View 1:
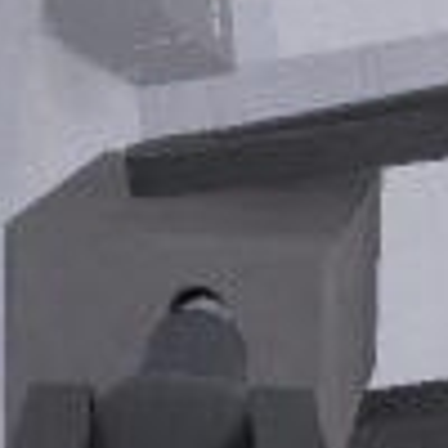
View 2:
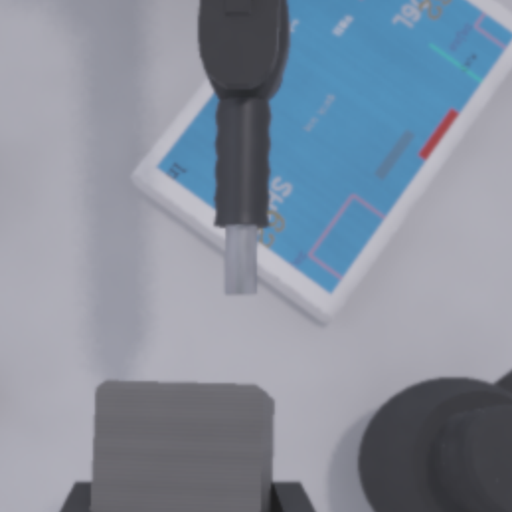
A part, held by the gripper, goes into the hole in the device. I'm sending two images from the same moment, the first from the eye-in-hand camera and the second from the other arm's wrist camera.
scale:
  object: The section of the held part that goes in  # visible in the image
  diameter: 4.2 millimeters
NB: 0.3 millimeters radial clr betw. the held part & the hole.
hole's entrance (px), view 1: (197, 315)
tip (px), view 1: (203, 325)
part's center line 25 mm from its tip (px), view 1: (179, 434)
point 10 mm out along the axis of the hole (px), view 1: (171, 350)
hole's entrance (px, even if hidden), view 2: (219, 387)
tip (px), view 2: (240, 294)
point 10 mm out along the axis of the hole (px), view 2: (221, 311)
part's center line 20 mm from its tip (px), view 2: (242, 138)
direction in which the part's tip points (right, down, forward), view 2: [-0.01, 1.00, 0.04]
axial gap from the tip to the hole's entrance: 12 mm
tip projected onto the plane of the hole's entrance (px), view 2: (237, 386)
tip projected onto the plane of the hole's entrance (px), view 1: (232, 286)

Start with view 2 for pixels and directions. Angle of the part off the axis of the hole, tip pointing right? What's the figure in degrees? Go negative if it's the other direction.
1

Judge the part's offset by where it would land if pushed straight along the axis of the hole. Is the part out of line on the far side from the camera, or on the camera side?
On the camera side, 3 mm.

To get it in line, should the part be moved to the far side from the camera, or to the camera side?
To the far side from the camera, 3 mm.

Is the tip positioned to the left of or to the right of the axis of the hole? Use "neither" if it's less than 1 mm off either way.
right

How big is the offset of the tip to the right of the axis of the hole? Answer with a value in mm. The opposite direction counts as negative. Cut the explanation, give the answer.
2

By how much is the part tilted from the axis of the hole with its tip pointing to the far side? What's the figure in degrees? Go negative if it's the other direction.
8

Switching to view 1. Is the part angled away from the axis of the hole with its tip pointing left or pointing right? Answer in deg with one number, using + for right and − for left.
-8

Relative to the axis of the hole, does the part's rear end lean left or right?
right
